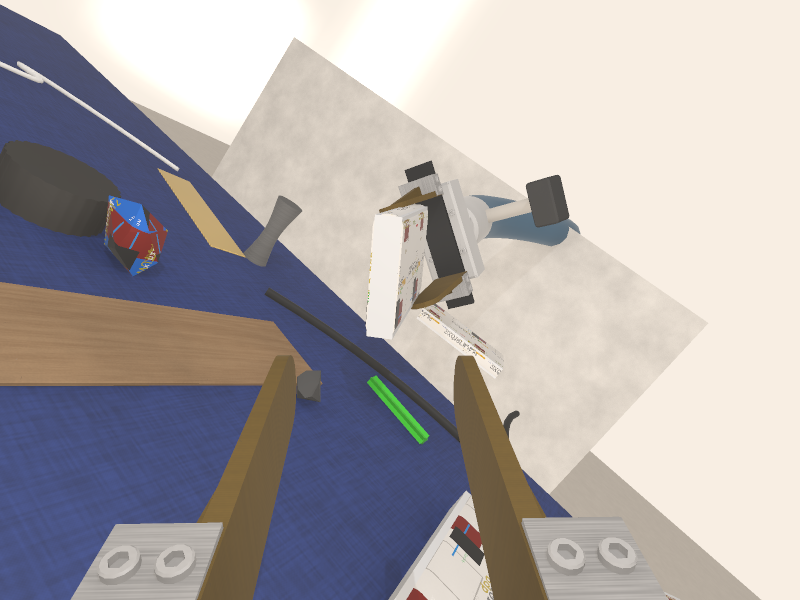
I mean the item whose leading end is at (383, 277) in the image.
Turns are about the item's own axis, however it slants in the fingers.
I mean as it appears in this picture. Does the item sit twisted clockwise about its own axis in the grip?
Yes
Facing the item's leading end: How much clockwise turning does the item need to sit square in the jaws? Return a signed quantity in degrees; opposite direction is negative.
-23
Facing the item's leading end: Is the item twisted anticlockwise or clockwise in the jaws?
Clockwise
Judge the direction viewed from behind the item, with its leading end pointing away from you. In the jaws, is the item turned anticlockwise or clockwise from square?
Anticlockwise
